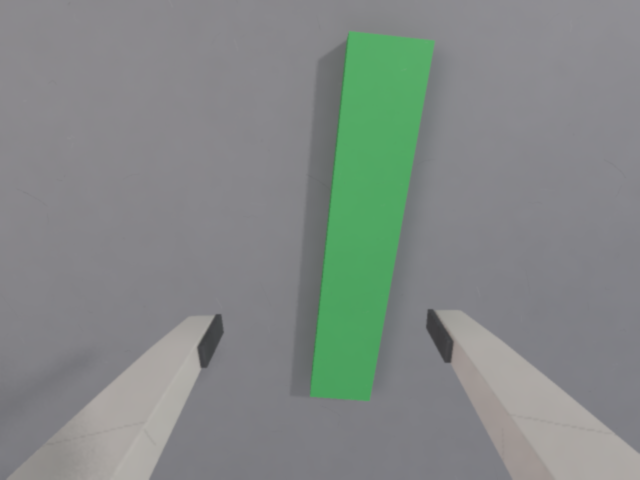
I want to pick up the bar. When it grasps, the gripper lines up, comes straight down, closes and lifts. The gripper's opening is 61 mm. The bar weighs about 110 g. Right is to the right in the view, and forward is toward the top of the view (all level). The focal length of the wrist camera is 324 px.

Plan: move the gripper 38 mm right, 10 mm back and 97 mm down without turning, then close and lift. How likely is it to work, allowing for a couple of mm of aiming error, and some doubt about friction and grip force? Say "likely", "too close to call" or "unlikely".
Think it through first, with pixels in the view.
Open fingertips: [334, 245] and [436, 243]
Their height above the table: 3 mm
Way in: a finger hits the bar at [332, 257].
Answer: unlikely
